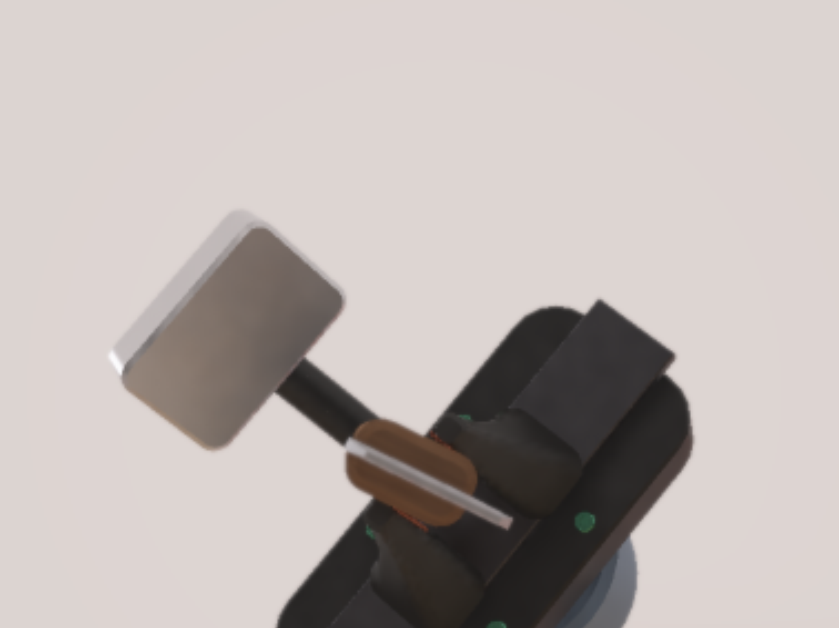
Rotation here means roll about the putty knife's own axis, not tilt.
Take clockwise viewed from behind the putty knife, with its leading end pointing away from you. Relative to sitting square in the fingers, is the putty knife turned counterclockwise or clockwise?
Clockwise
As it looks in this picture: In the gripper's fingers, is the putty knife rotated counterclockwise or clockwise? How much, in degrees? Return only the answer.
13.3 deg counterclockwise
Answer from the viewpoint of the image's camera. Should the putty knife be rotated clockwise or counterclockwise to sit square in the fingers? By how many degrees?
13.3 deg clockwise
